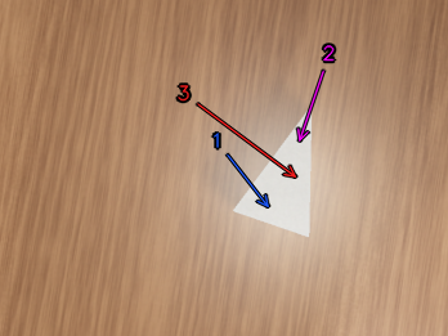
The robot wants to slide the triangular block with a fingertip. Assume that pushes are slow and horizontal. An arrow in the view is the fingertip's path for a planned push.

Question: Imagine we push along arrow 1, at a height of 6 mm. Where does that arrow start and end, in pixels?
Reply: From [227, 154] to [267, 206]

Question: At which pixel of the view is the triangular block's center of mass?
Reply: [284, 184]

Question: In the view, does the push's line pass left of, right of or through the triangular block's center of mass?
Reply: Left of it

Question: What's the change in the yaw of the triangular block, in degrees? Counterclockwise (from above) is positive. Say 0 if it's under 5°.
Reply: 34
